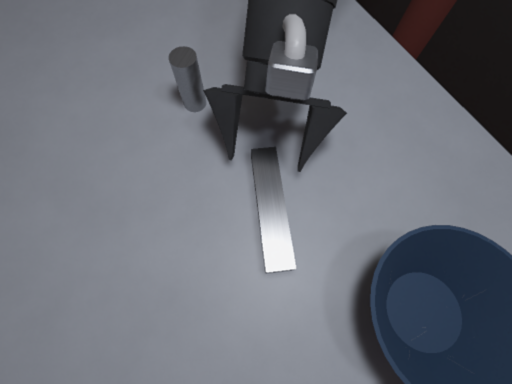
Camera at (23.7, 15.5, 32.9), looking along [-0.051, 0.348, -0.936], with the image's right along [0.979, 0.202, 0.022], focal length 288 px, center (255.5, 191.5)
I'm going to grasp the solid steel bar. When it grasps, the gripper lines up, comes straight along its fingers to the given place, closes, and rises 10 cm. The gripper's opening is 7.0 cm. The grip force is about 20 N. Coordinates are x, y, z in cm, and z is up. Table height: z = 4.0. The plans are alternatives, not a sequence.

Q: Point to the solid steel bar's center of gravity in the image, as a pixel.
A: (271, 206)

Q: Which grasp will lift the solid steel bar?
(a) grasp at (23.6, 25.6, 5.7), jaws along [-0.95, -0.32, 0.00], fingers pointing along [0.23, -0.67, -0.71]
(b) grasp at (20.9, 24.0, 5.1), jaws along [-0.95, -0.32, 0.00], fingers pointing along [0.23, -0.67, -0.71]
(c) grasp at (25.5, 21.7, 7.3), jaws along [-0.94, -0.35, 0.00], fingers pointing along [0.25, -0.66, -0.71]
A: (a)

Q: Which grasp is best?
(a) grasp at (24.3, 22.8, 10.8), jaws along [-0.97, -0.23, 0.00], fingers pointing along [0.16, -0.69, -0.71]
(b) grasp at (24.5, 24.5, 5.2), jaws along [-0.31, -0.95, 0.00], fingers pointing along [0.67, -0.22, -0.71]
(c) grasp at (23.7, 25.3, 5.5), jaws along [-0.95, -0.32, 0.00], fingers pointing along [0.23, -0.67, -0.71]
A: (c)
